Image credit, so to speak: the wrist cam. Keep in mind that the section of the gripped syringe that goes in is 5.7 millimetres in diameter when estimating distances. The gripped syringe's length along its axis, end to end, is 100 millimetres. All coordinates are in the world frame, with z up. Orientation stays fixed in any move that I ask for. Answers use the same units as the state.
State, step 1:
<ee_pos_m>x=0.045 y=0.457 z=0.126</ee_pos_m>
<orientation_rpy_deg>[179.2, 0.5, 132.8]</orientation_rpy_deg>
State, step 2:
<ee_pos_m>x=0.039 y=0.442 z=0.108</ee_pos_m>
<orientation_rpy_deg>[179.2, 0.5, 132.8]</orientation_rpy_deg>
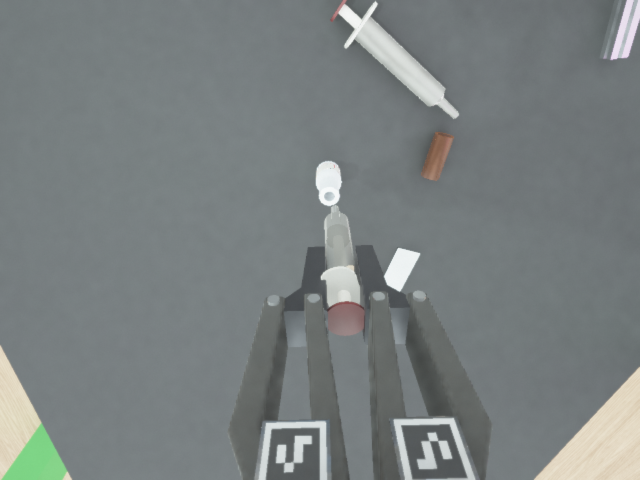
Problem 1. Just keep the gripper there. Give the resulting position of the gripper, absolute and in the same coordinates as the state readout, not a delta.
x=0.039 y=0.442 z=0.108
